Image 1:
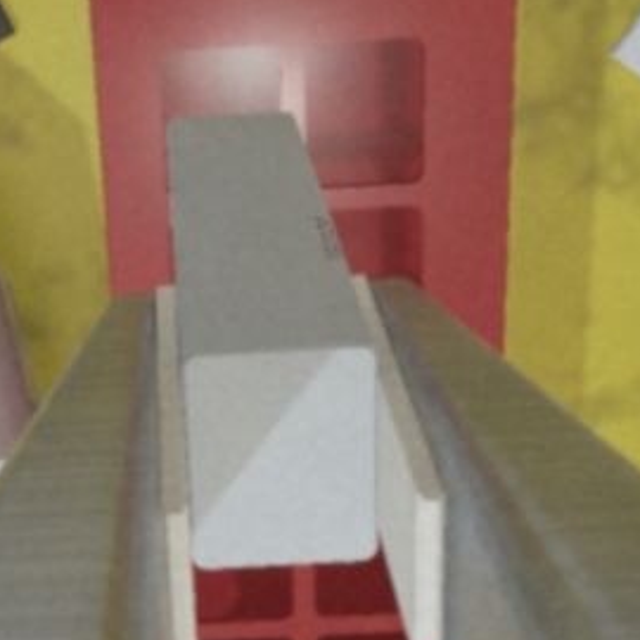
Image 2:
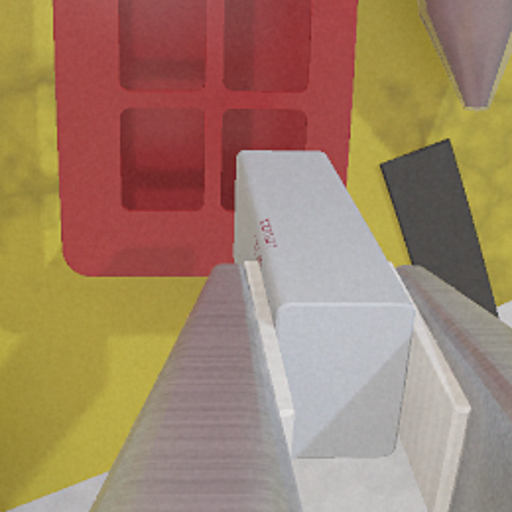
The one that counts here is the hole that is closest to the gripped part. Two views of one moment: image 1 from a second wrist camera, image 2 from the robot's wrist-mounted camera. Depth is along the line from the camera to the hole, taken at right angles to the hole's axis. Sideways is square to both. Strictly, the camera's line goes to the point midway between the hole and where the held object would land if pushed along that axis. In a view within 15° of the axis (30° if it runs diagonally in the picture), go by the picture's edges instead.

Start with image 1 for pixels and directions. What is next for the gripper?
It's lined up and straight, so slide it straight in.
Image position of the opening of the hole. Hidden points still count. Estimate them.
(221, 122)
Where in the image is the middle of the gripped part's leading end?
(234, 192)
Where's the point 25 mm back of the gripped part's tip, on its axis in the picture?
(248, 271)
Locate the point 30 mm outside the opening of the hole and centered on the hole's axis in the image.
(234, 193)
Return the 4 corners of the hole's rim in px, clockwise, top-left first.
(157, 52), (279, 44), (283, 191), (166, 197)
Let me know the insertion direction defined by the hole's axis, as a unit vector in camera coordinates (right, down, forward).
[-0.01, -0.35, 0.94]
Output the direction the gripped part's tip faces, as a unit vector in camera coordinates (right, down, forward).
[-0.01, -0.35, 0.94]
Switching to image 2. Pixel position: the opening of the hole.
(263, 161)
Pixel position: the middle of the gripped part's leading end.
(279, 207)
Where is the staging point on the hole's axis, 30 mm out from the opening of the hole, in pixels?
(279, 208)
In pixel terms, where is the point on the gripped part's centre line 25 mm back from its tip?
(297, 259)
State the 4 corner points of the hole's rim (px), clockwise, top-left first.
(222, 108), (307, 109), (301, 212), (220, 211)
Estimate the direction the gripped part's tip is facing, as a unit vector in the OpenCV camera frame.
[0.00, -0.44, 0.90]
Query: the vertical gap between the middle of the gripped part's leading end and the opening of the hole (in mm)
30
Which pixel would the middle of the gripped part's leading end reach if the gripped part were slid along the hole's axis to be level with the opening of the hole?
(263, 161)
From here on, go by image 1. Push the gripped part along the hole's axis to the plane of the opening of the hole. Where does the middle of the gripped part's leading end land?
(221, 123)
